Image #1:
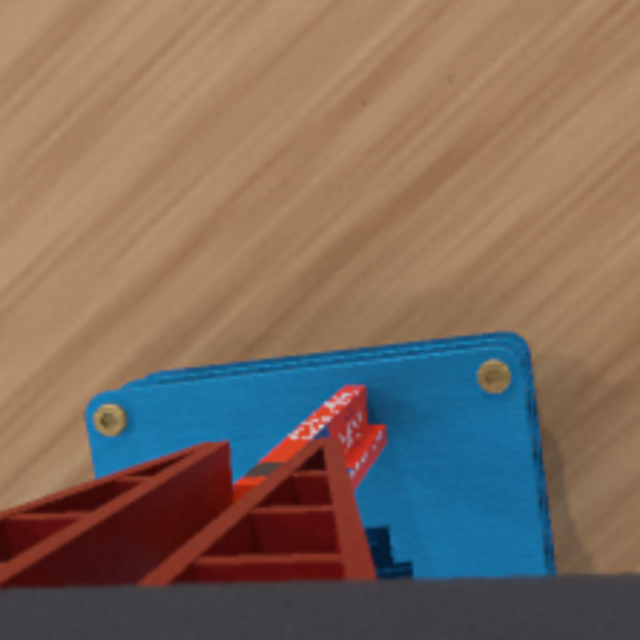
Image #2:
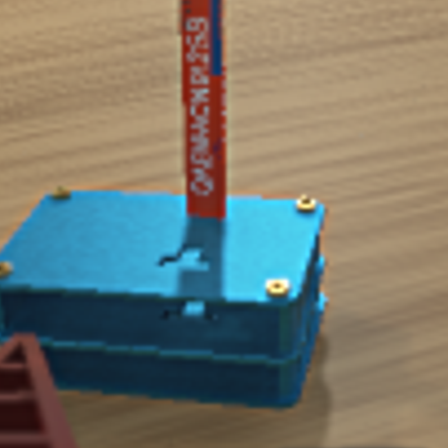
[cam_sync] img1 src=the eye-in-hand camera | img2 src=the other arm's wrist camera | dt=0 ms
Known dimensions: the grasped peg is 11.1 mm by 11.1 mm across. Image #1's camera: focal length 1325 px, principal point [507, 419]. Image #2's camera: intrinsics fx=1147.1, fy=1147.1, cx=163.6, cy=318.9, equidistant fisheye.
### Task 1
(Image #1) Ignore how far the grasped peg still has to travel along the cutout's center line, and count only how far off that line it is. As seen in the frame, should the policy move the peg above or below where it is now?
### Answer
Below

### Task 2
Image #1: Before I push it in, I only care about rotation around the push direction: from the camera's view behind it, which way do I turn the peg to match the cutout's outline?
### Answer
Counterclockwise

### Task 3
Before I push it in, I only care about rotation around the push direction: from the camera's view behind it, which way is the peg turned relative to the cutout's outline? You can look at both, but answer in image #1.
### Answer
Clockwise

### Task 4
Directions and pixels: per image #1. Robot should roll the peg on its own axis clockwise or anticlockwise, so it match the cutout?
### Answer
anticlockwise

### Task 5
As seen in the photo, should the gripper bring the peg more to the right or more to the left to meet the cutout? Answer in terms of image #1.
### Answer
It should bring it more to the right.

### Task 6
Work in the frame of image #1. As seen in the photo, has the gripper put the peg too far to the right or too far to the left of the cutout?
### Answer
It has put it too far to the left.

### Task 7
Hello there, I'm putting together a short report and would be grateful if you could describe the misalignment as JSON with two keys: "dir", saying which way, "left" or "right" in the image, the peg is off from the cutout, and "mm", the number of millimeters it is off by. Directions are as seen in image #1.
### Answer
{"dir": "left", "mm": 4}
